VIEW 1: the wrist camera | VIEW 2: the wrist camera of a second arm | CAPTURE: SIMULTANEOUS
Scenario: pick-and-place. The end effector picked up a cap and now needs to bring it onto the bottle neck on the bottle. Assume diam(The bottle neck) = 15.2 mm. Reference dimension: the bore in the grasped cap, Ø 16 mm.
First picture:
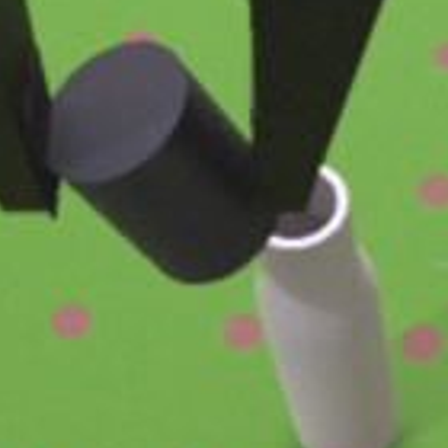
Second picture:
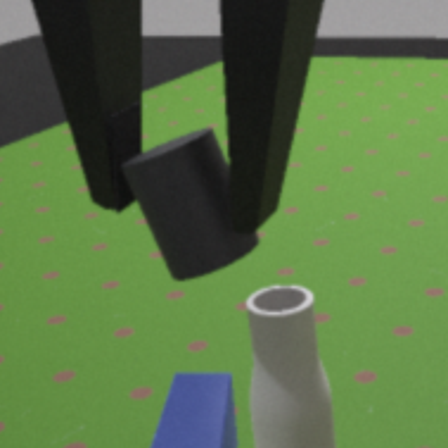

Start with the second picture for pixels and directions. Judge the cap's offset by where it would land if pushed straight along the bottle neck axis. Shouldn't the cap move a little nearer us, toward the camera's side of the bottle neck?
No
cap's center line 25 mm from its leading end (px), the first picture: x=116, y=114
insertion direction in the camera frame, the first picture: [0.10, 0.50, 0.86]
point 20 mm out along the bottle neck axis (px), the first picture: x=275, y=121
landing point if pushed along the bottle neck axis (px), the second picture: x=224, y=318
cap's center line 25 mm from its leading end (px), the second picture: x=168, y=150
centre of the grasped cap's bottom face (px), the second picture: x=216, y=259
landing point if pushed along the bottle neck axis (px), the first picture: x=233, y=271
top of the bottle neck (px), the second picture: x=279, y=299
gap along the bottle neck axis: 14.1 mm
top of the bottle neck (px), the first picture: x=295, y=203
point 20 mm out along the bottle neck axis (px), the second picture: x=270, y=216

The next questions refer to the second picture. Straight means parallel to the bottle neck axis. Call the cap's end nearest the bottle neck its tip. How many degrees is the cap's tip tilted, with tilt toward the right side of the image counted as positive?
16°

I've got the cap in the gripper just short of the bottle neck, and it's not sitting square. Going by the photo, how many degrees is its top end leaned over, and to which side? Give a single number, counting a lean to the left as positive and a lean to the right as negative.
16°
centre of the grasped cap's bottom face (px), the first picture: x=215, y=218

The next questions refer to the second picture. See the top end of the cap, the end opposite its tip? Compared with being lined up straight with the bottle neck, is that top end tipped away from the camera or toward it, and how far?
Away from the camera, 9 degrees.

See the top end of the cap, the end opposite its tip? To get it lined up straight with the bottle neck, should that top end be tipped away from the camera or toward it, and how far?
Toward the camera, 9 degrees.

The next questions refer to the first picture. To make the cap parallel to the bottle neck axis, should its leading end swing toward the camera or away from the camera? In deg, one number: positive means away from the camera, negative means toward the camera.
5

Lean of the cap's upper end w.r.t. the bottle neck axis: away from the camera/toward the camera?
away
